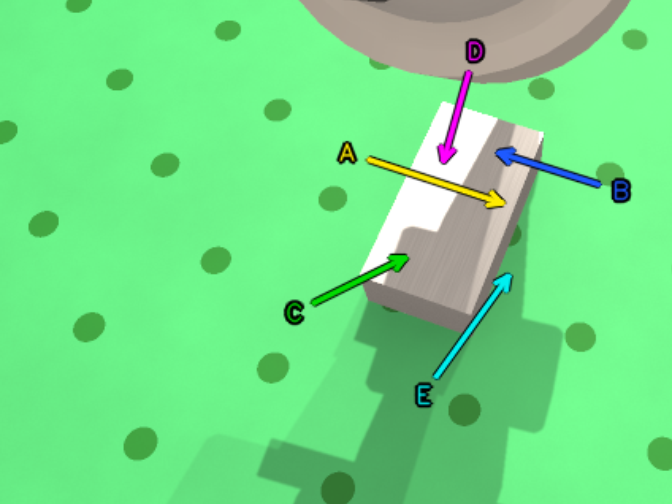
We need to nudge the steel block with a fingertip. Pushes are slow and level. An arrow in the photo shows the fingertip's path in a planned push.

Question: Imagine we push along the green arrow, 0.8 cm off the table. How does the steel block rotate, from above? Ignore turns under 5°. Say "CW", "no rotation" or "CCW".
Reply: CCW

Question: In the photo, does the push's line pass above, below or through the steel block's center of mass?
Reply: Below it

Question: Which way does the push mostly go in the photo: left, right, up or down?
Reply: right

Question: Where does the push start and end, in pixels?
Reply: From (313, 302) to (405, 257)
